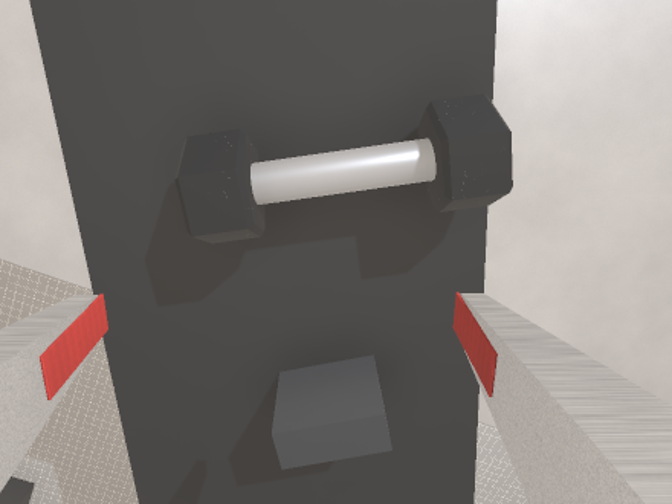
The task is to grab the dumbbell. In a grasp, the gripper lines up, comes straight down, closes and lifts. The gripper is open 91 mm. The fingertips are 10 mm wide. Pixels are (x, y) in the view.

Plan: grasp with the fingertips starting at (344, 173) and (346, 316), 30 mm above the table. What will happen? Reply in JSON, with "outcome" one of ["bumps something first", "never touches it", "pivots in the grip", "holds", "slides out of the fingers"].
{"outcome": "bumps something first"}
